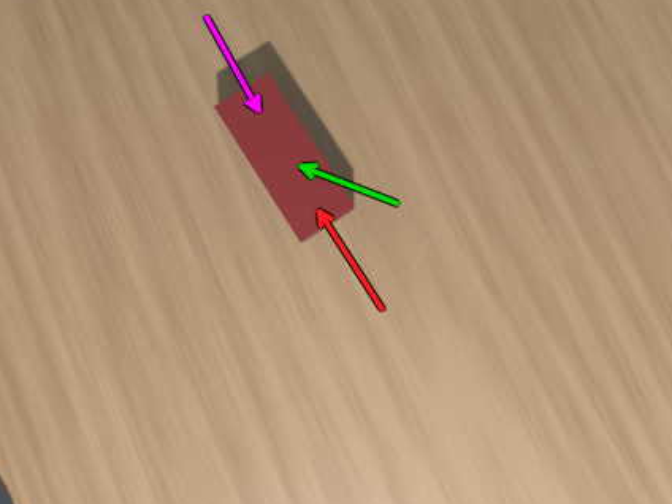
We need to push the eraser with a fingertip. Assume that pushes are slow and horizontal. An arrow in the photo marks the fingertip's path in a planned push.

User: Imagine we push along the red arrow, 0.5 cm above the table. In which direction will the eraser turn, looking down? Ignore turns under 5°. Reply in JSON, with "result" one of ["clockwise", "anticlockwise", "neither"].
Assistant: {"result": "neither"}
